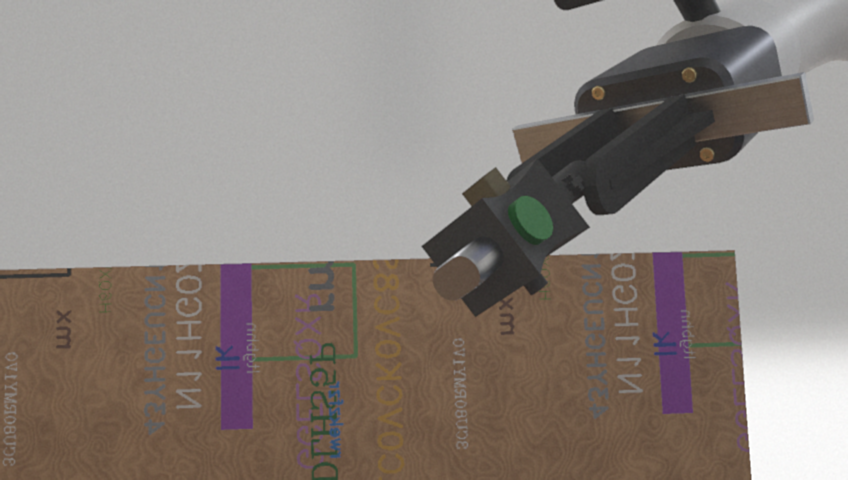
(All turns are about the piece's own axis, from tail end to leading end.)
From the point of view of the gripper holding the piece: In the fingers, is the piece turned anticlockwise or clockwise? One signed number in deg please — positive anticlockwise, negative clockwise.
-25
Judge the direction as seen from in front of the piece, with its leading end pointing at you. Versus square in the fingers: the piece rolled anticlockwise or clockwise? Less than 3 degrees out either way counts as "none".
Anticlockwise
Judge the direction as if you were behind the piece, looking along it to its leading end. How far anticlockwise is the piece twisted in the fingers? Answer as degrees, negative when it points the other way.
-25
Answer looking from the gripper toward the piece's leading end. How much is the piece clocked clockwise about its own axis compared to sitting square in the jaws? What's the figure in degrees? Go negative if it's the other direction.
+25
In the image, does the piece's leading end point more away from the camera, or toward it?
Toward
